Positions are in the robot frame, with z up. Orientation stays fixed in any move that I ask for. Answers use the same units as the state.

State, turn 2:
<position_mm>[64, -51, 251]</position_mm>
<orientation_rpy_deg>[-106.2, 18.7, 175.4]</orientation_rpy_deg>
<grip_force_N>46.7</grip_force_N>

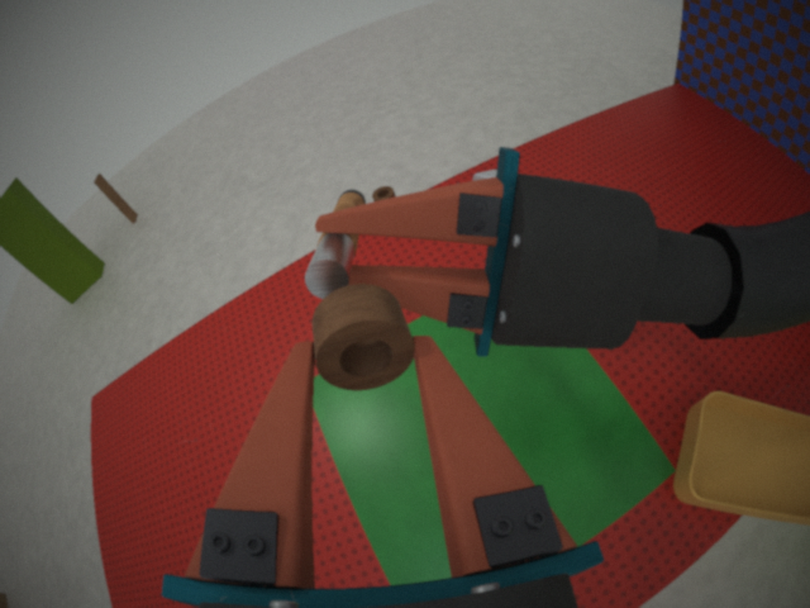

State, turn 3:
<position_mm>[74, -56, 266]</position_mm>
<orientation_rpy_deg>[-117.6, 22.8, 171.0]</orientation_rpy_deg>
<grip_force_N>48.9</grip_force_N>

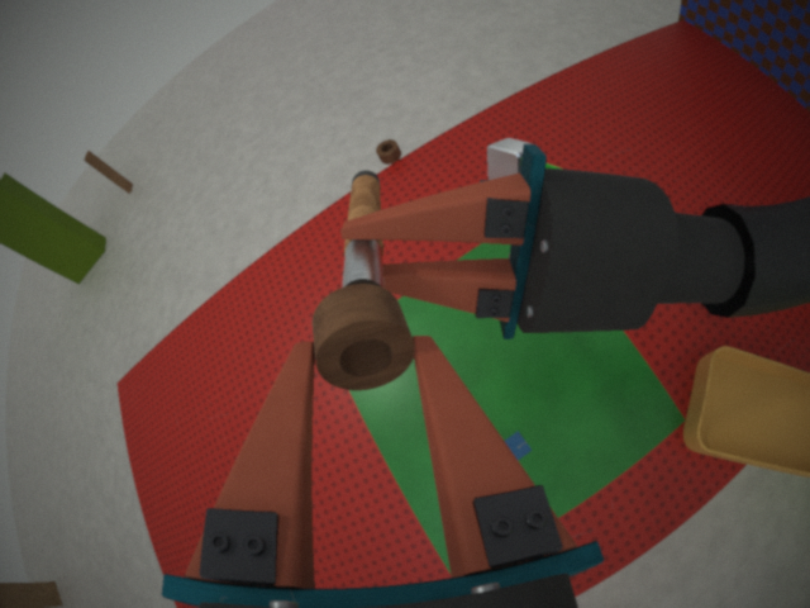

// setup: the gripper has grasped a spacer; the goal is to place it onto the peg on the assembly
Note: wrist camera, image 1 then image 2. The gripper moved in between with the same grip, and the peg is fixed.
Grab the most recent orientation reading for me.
[-117.6, 22.8, 171.0]
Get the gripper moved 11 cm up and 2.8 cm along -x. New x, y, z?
[46, -56, 376]
